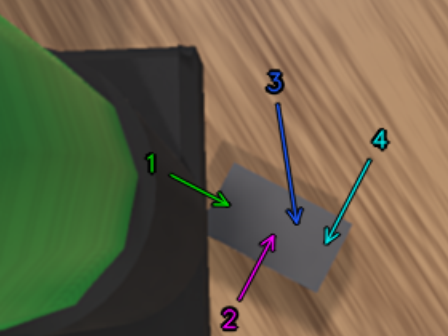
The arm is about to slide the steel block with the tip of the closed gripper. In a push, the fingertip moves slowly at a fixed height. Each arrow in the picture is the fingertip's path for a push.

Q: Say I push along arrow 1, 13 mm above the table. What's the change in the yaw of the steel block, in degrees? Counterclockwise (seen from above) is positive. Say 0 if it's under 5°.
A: 0

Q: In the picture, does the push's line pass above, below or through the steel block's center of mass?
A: Through it

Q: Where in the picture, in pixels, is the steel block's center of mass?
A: (276, 229)

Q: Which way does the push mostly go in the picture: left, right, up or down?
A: right

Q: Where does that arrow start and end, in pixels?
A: From (170, 174) to (227, 204)
